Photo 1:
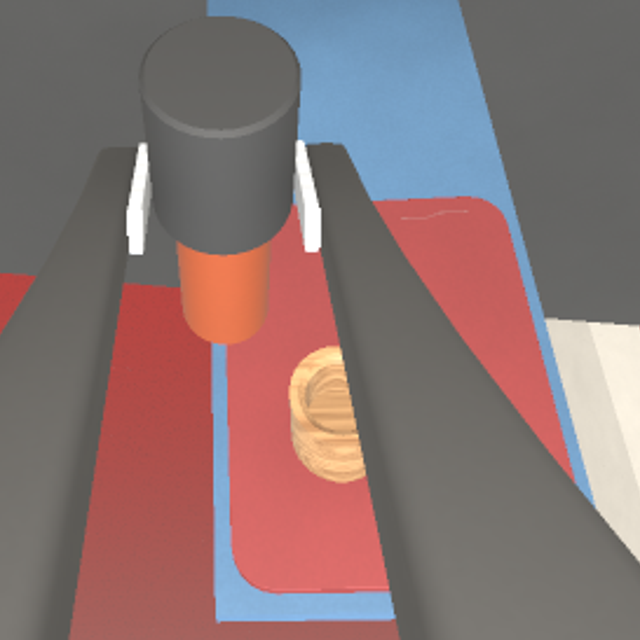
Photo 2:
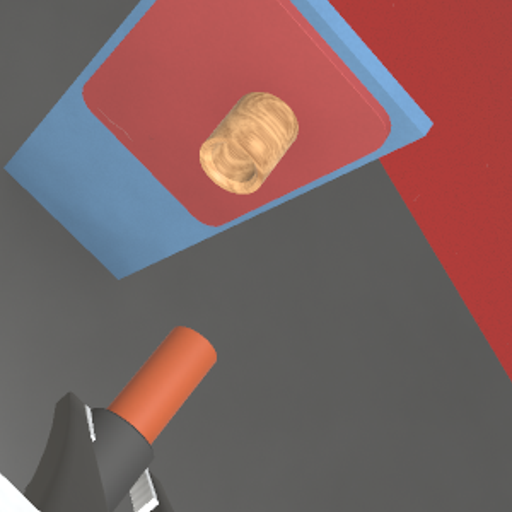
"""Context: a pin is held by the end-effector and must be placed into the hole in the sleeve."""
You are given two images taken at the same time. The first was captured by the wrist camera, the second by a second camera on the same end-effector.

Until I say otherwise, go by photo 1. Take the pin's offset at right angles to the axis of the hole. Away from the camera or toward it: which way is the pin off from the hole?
toward
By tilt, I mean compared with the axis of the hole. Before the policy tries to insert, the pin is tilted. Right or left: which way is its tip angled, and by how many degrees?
Left, 3.2 degrees
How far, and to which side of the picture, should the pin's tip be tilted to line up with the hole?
3.2° to the right
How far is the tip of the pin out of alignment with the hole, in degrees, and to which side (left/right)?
3.2 degrees, left
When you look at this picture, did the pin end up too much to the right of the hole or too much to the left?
left
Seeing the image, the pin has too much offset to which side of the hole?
The left
